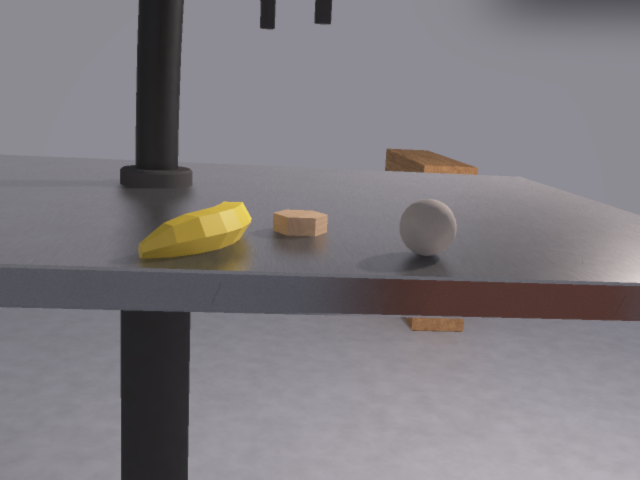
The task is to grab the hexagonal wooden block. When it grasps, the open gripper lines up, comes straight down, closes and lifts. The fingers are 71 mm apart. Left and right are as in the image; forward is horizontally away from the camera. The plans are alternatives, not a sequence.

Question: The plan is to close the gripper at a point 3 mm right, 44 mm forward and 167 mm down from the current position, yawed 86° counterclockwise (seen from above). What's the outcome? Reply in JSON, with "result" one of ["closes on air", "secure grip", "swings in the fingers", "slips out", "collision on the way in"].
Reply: {"result": "collision on the way in"}

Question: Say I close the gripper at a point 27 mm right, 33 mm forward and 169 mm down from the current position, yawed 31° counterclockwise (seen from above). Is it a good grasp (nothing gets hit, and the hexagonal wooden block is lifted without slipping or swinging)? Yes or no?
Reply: No

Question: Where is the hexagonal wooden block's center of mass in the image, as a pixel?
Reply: [300, 222]
